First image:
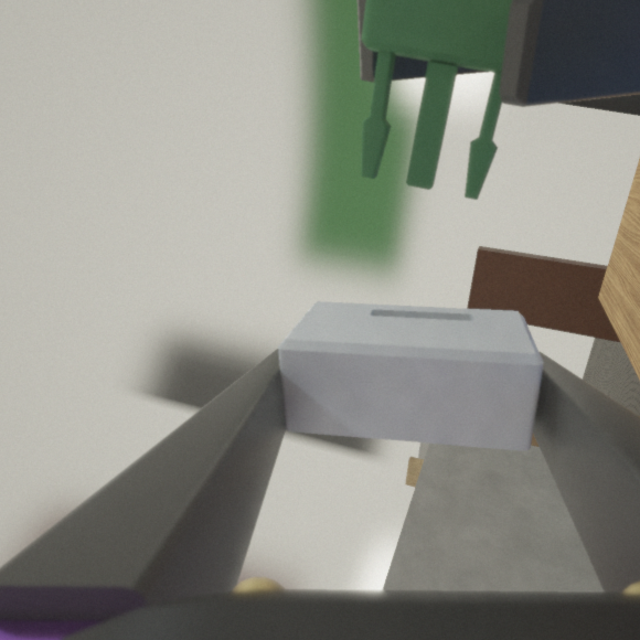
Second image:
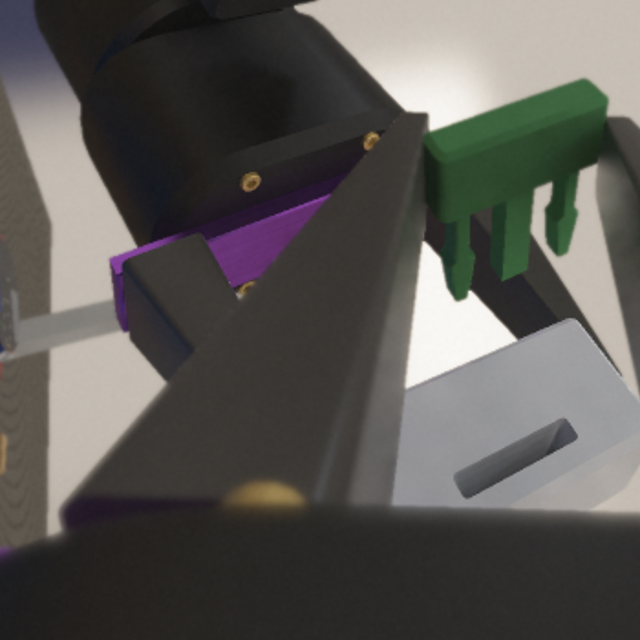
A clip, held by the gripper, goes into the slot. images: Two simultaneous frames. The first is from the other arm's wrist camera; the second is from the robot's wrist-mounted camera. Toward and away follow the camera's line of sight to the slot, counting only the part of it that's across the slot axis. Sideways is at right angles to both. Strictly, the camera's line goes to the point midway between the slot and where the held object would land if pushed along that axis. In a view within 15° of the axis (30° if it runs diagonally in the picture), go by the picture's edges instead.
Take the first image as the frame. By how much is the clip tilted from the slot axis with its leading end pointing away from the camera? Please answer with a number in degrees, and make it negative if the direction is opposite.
3.7
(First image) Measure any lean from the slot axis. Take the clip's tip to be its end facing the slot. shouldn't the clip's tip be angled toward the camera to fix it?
yes
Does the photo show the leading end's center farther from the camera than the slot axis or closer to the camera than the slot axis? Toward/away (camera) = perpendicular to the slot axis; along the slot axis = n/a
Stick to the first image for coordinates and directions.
closer
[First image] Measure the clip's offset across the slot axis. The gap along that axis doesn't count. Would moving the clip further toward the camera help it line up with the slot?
No
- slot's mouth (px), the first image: (421,314)
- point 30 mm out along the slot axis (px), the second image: (557,363)
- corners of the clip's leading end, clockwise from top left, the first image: (360,176), (365,173), (477,196), (477,200)
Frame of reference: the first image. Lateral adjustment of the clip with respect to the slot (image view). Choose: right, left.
Right
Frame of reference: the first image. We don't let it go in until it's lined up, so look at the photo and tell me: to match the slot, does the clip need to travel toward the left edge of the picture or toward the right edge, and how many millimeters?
Toward the right edge, 1.4 mm
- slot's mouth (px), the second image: (517,455)
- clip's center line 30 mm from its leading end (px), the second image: (517,145)
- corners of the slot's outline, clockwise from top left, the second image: (451,475), (564,416), (580,438), (465,500)
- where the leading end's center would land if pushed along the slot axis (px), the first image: (414,341)
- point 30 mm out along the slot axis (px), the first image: (425,197)
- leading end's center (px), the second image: (508,268)
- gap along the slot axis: 34.1 mm
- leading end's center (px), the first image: (419,186)
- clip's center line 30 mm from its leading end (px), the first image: (454,9)
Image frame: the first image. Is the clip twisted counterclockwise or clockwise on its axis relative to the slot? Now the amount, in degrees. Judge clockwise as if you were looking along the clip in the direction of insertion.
clockwise, 2.3°
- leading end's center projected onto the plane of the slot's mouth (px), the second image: (472,378)
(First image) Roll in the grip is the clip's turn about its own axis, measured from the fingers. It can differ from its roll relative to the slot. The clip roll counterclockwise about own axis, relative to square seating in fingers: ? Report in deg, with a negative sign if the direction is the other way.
30.1
